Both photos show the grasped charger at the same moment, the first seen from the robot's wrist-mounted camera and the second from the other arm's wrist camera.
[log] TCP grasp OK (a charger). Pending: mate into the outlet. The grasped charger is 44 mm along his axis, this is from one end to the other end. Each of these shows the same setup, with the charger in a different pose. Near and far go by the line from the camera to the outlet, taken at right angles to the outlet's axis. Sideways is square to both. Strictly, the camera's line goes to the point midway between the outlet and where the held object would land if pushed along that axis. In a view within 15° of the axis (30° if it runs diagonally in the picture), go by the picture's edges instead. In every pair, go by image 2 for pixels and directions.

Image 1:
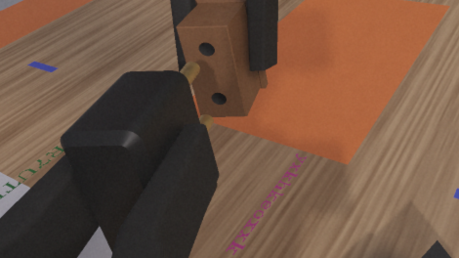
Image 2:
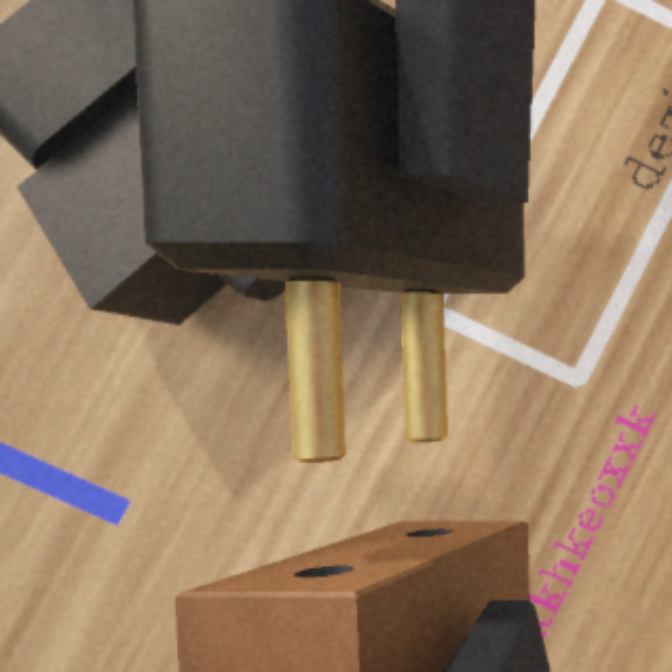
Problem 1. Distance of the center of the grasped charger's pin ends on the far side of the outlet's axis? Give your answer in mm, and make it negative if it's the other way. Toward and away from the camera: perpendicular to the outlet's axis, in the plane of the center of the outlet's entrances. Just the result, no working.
0.0
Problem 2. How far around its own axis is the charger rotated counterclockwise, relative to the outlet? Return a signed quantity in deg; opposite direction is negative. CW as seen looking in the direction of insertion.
0
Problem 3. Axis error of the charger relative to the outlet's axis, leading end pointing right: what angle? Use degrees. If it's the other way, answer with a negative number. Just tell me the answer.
0
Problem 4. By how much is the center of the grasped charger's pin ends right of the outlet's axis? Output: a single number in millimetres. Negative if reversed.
0.0
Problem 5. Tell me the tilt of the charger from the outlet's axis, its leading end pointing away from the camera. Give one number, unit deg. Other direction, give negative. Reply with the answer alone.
0

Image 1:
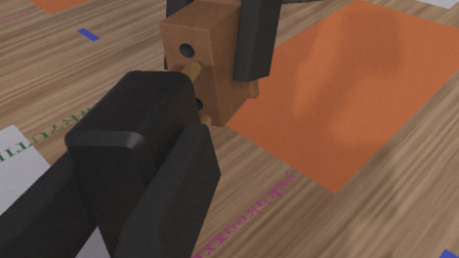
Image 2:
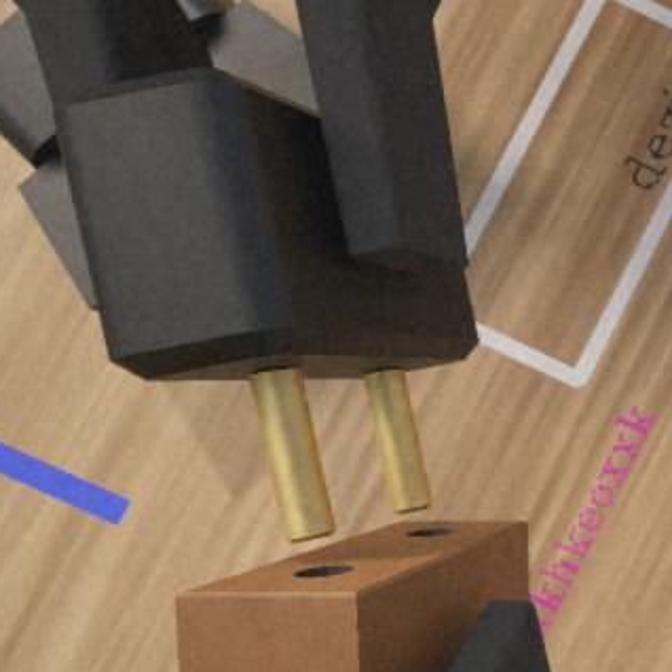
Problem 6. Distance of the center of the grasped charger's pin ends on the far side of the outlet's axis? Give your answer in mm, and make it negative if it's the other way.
5.1
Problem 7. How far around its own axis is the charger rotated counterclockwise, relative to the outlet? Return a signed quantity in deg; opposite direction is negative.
1
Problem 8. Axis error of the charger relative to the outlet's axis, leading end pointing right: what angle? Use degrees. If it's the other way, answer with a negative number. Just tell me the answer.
9
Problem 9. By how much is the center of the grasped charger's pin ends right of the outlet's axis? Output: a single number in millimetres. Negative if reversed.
-1.2
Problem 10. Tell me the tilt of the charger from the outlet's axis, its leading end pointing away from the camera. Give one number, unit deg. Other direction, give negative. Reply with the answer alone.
-7
